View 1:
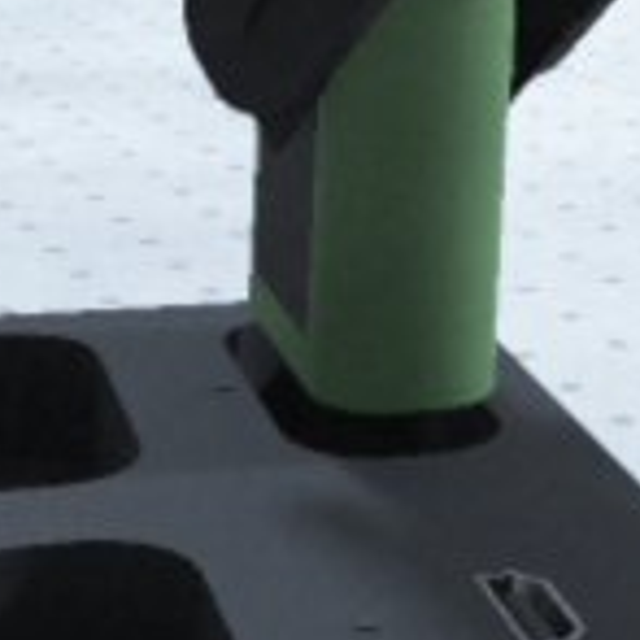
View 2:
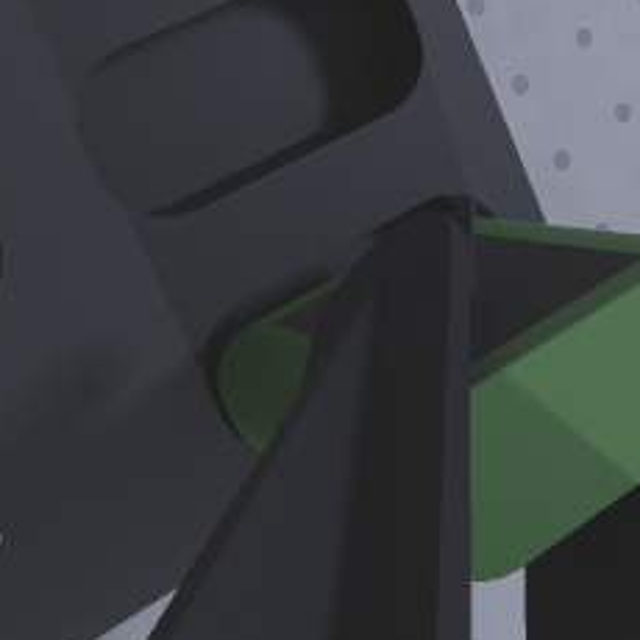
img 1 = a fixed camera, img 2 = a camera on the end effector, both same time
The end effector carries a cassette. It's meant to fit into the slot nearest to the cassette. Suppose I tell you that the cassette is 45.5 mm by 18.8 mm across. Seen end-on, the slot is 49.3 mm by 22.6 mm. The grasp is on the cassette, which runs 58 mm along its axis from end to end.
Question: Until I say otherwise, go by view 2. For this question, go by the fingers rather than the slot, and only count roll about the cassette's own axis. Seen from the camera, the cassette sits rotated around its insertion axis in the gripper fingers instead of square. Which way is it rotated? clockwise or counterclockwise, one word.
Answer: clockwise
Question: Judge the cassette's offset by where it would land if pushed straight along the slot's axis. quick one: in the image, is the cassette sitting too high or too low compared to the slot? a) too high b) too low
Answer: b
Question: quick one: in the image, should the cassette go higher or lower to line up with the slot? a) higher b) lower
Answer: a
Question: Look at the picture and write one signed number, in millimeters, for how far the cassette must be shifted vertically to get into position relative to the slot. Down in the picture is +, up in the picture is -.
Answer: -1.5 mm
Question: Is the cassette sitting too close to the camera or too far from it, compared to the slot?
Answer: Too close
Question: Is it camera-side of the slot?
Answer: Yes.
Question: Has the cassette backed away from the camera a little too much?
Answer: No
